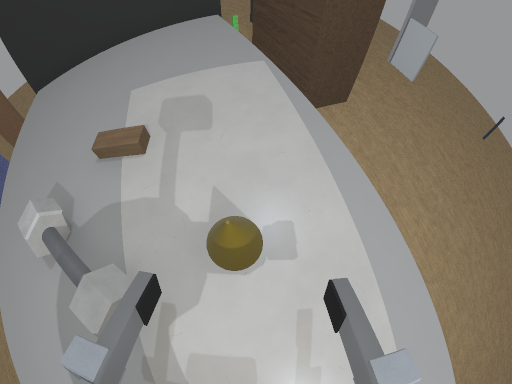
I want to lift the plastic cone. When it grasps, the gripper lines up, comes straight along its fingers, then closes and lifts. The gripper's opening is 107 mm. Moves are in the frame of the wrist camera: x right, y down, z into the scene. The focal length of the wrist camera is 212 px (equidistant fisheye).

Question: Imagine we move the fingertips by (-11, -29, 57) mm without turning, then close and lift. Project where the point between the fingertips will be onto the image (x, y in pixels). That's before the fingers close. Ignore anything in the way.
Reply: (232, 229)

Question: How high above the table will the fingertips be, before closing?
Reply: 29 mm

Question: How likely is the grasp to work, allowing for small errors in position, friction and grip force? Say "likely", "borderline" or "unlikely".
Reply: likely
